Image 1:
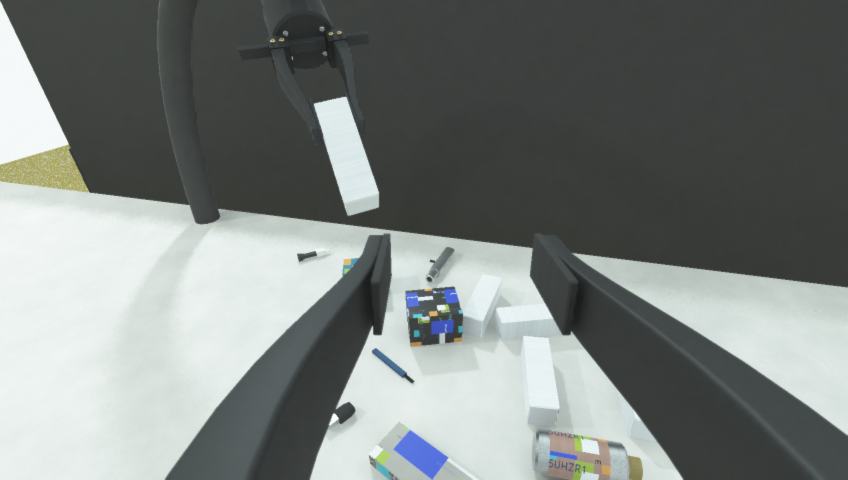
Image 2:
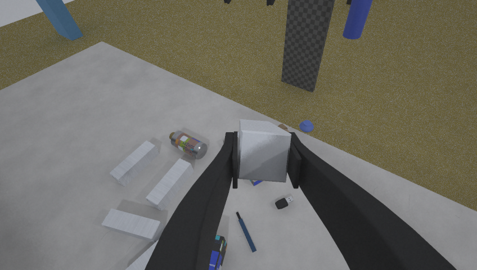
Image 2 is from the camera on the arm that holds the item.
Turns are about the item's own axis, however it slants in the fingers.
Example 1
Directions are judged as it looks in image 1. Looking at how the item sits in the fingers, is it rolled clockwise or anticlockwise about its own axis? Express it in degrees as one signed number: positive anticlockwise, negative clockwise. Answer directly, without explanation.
+5
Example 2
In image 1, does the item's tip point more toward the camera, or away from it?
toward
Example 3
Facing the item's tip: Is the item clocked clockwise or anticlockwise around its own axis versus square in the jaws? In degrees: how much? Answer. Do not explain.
anticlockwise, 5°
